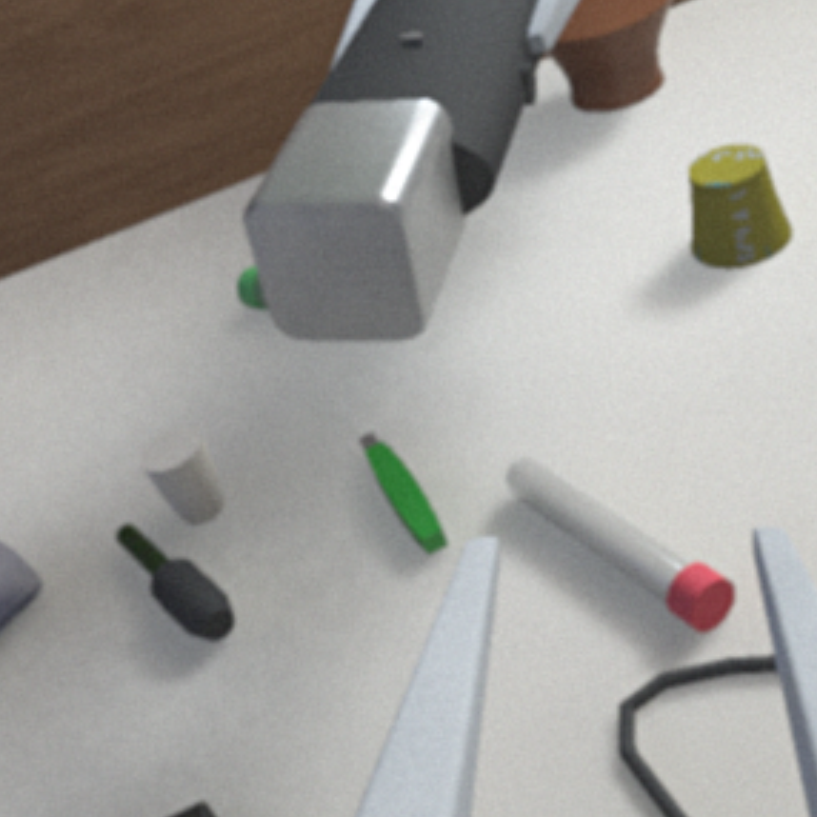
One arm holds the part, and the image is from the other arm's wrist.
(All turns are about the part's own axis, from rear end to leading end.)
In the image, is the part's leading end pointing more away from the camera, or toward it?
toward

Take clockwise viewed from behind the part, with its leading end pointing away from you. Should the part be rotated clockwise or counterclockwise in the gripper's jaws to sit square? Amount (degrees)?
clockwise, 11°
